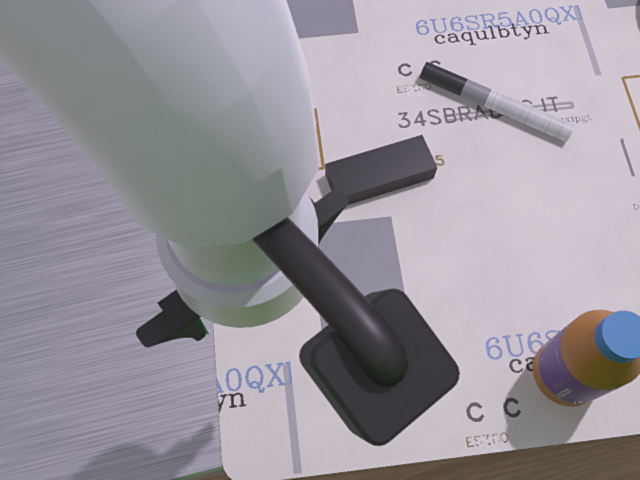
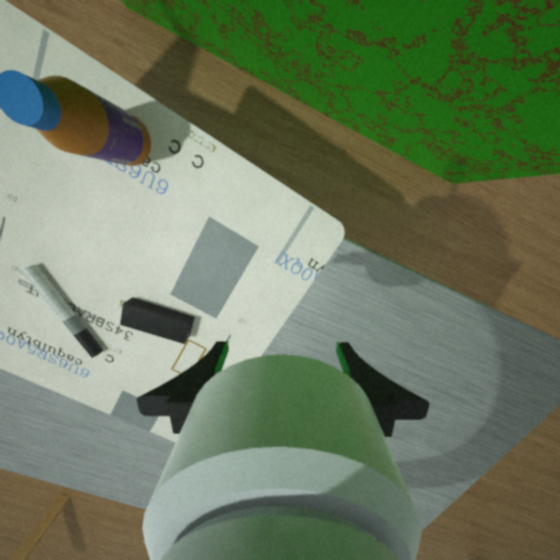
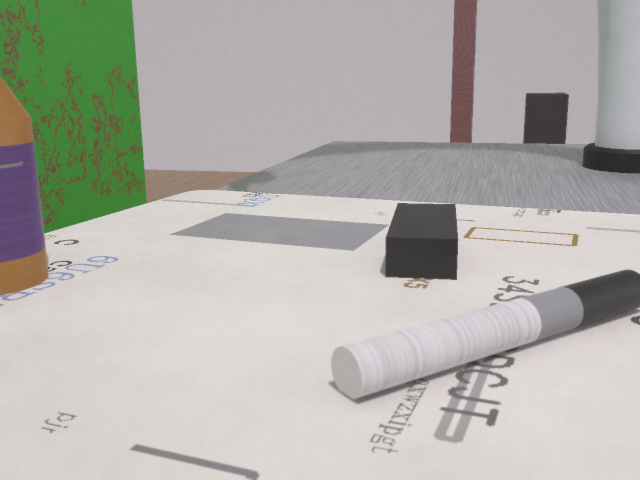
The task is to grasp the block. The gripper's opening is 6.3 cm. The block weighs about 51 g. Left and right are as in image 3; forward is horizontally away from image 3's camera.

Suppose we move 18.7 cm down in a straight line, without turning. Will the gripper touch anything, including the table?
Yes
